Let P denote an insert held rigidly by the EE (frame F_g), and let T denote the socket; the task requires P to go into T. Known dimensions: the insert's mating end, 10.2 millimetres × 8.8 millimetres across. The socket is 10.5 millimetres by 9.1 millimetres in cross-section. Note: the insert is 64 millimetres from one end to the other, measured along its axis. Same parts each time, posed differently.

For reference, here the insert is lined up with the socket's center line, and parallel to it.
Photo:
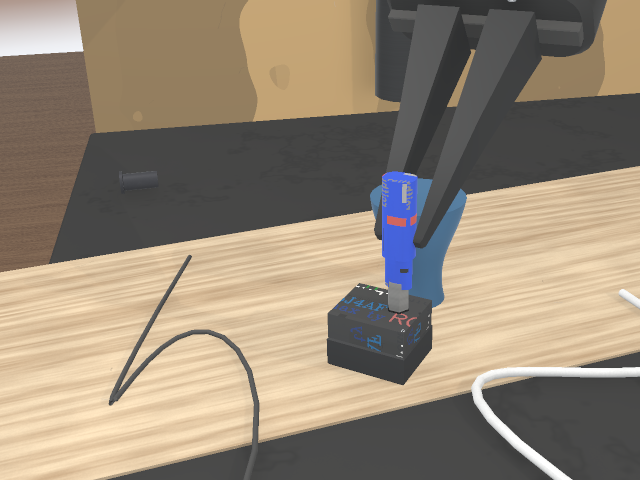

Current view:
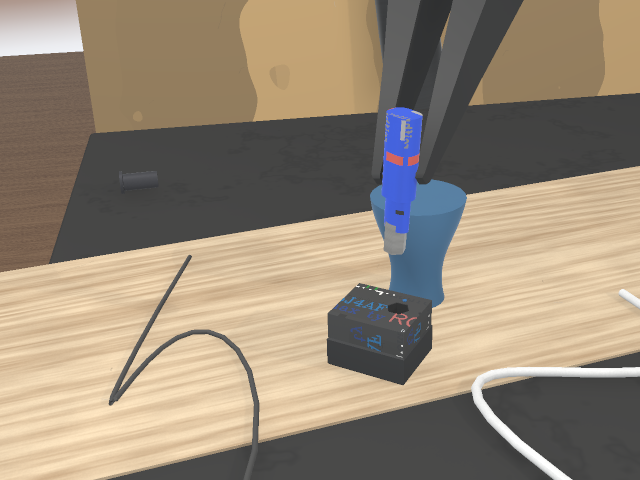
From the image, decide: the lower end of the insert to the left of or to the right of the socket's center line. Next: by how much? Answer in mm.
left, 2 mm
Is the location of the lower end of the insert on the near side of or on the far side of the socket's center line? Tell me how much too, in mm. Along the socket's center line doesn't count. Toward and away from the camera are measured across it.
0 mm
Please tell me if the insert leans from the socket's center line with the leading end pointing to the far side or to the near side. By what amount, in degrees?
far side, 3°
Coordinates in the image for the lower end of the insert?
(394, 250)
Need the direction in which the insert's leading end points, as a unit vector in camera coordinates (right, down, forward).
[-0.02, 0.88, 0.48]

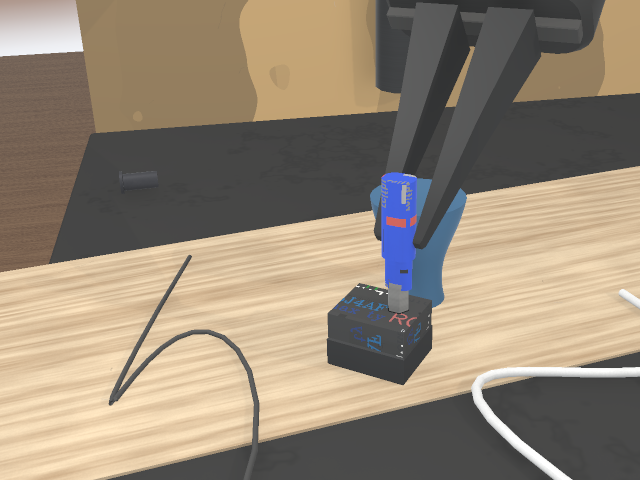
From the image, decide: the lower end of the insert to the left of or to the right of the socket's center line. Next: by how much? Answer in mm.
0 mm
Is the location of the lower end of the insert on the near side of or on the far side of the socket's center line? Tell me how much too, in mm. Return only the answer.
0 mm
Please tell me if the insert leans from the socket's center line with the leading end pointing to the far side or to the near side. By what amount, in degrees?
0°
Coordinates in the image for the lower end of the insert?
(398, 307)
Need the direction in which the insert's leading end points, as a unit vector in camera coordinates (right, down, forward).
[0.03, 0.90, 0.43]

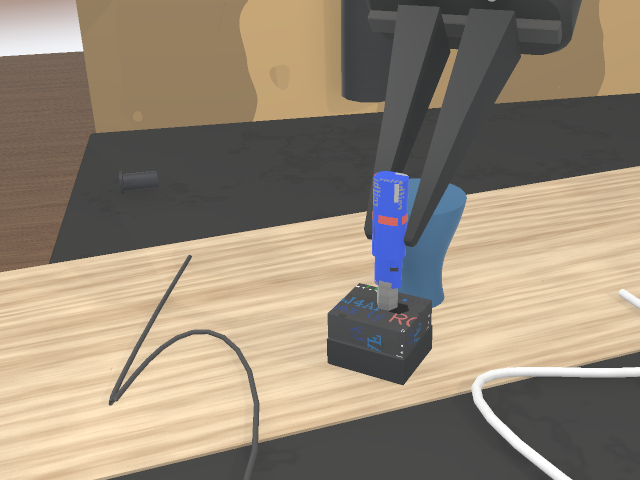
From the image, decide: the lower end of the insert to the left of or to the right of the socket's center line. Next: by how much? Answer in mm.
left, 5 mm
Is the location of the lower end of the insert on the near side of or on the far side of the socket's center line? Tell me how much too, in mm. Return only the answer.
far side, 2 mm
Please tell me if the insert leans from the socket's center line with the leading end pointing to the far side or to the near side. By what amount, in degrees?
far side, 1°
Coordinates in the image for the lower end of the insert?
(387, 305)
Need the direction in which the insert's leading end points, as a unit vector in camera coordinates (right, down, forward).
[0.01, 0.90, 0.45]

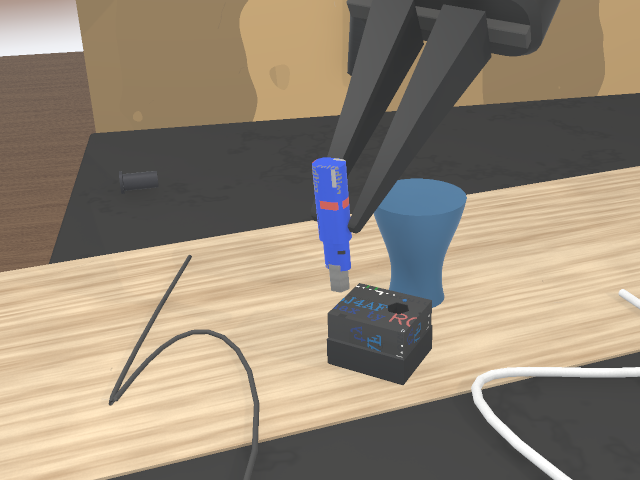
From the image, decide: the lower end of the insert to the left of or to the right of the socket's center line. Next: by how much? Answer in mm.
left, 27 mm
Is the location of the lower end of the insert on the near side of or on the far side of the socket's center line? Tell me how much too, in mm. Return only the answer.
far side, 14 mm
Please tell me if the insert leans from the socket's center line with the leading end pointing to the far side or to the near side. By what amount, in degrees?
far side, 2°
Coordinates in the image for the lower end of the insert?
(340, 287)
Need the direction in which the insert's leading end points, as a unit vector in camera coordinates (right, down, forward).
[0.09, 0.88, 0.46]
